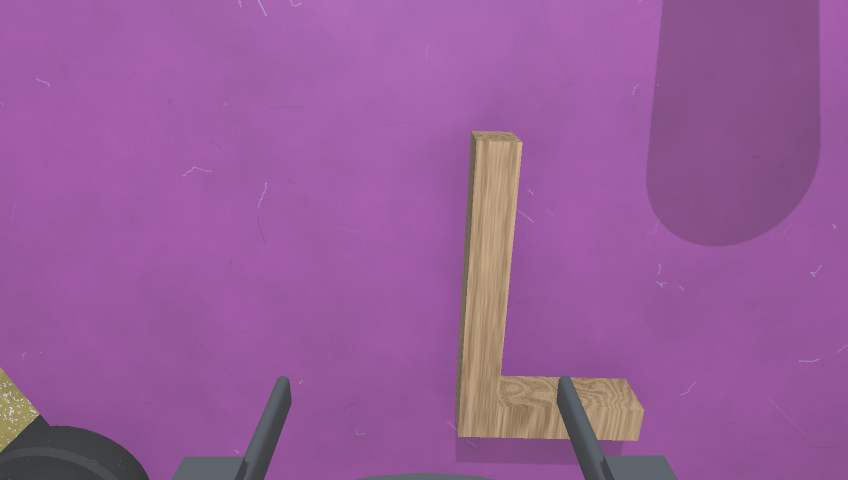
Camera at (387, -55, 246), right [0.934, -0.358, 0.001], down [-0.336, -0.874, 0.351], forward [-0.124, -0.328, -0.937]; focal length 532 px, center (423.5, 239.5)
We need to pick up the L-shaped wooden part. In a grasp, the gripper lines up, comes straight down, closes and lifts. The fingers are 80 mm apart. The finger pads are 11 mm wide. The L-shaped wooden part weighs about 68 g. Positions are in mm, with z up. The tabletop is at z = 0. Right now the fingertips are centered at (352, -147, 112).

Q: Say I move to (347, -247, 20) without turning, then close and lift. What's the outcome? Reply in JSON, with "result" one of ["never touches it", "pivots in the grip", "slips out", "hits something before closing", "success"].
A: {"result": "hits something before closing"}

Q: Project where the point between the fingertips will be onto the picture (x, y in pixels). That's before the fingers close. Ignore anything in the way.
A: (483, 434)

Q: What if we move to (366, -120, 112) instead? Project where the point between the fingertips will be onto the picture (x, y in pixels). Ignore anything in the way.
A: (437, 301)

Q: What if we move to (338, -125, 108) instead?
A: (352, 336)

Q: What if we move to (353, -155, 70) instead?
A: (434, 337)

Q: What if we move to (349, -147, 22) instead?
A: (418, 270)

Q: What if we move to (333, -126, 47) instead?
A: (361, 266)

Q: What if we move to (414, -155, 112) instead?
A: (632, 348)

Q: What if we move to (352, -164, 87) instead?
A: (441, 385)
